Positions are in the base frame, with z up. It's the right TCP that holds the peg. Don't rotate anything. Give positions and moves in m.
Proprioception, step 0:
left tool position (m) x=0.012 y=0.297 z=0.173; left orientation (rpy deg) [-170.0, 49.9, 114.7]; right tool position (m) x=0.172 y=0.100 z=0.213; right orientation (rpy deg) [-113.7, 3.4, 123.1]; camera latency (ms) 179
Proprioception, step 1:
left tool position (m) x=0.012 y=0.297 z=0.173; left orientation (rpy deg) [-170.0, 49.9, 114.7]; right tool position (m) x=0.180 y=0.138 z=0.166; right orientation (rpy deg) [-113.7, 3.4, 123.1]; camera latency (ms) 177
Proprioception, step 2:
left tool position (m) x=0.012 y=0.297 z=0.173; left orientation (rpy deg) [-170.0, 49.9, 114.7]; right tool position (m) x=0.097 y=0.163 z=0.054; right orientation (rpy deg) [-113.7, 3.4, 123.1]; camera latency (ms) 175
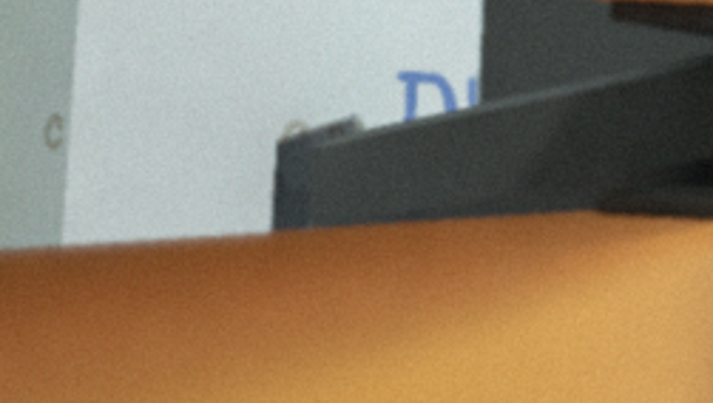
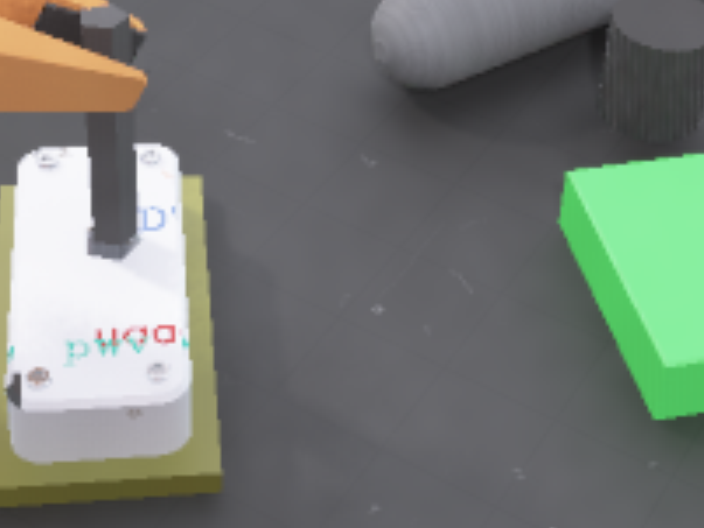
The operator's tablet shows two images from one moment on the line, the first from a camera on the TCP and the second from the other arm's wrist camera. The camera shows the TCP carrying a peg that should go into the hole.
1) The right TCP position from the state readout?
x=0.097 y=0.163 z=0.054

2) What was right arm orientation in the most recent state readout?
[-113.7, 3.4, 123.1]

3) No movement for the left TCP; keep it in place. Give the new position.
x=0.012 y=0.297 z=0.173

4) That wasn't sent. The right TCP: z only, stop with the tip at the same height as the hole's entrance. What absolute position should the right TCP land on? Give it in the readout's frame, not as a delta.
x=0.097 y=0.163 z=0.052
